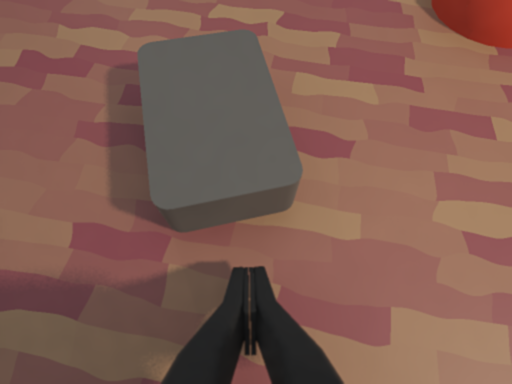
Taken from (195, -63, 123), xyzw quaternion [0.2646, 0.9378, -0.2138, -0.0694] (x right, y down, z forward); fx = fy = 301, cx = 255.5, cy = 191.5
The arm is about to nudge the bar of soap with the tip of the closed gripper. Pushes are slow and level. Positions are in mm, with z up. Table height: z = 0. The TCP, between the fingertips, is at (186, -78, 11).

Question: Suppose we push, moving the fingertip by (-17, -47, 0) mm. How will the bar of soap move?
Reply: It slides along with almost no turn.
